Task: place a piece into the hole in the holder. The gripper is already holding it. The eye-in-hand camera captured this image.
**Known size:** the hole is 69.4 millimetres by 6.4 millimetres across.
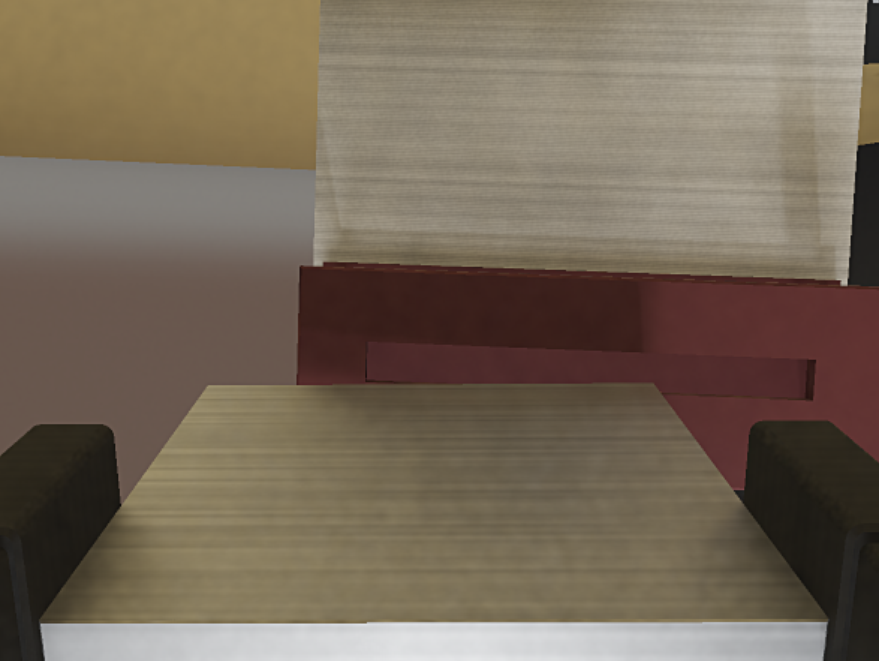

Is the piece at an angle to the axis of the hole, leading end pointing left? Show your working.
Leading end at (429, 398)
50 mm back along its center line: (431, 577)
If it were straight, that would be at (413, 493)
The difference has a component of 17.3 px right
At about 10.27 px/mm, that's 17.3 / 10.27 = 1.7 mm
Its rear end leans asin(1.7 / 50) = 2° that way, so its leading end points left
Answer: Yes

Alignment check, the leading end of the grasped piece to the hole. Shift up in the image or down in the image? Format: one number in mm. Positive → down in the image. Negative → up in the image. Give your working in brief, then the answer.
Leading end at (429, 398), hole at (587, 371)
Gap along the axis ≈ 3.7 mm
Pushed straight in, it lands at (430, 394)
Its miss has a component of 24.5 px down in the image
Scale that way ≈ 6.34 px/mm
Offset = 24.5 / 6.34 = 3.9 mm
Answer: -3.9

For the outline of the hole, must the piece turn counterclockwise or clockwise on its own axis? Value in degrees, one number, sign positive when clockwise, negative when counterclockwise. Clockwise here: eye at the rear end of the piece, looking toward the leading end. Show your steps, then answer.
Across its leading end, its midline runs from (209, 399) to (652, 397)
Matched to the hole, that would run from (208, 391) to (651, 405)
So it's rolled about 2° counterclockwise
Answer: 2

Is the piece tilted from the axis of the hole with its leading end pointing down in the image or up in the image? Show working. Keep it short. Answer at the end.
Leading end at (429, 398)
50 mm back along its center line: (431, 577)
If it were straight, that would be at (413, 493)
The difference has a component of 86.8 px down in the image
At about 10.06 px/mm, that's 86.8 / 10.06 = 8.6 mm
Its rear end leans asin(8.6 / 50) = 10° that way, so its leading end points up in the image
Answer: Up

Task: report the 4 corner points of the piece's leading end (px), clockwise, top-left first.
(208, 385), (653, 382), (651, 412), (210, 414)

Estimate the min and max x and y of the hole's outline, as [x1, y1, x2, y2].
[365, 341, 815, 400]

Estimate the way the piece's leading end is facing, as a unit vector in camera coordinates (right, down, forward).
[0.01, -0.24, 0.97]

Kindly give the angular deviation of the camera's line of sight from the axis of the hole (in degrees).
12

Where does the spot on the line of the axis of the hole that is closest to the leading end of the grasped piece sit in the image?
(591, 374)
